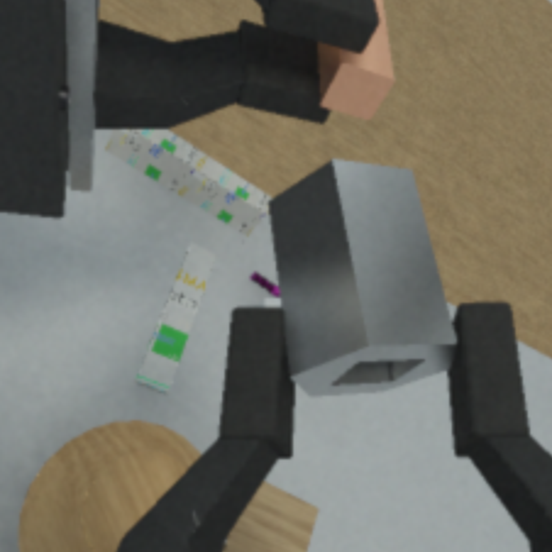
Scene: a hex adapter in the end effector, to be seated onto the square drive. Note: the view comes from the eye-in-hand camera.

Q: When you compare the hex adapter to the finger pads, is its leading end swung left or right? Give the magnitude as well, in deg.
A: Left, 9 degrees

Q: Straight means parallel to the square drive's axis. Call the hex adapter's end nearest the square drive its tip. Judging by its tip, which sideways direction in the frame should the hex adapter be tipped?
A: Right

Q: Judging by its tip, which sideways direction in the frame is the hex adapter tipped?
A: Left

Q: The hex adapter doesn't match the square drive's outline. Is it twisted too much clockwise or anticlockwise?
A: anticlockwise

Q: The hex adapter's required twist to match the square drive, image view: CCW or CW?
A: CW

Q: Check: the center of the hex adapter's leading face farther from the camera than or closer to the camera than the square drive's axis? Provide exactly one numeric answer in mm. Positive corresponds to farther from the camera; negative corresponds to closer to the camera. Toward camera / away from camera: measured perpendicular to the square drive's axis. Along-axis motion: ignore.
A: -1.0

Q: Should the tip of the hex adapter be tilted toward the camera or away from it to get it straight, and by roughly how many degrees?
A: Away from the camera, 2°

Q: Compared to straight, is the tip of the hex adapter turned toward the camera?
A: Yes

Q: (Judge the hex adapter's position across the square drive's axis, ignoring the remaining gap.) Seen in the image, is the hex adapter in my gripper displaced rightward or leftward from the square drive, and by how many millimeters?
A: Leftward, 4.7 mm

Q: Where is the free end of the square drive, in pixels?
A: [357, 93]

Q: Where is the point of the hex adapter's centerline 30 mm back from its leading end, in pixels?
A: [372, 350]

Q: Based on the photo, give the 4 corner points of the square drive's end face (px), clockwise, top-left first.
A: [342, 61], [395, 80], [369, 120], [320, 105]

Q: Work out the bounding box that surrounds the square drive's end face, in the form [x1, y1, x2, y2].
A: [320, 61, 395, 120]

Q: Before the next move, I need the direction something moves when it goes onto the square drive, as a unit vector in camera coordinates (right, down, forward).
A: [-0.07, -0.91, 0.41]

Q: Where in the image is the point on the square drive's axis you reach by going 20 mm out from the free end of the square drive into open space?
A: [364, 164]

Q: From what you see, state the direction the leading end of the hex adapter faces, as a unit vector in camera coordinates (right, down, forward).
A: [-0.17, -0.91, 0.37]

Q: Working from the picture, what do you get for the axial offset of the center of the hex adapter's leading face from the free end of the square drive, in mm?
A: 30.8 mm

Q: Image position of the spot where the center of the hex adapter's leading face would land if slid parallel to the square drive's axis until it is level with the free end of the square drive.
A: [335, 92]
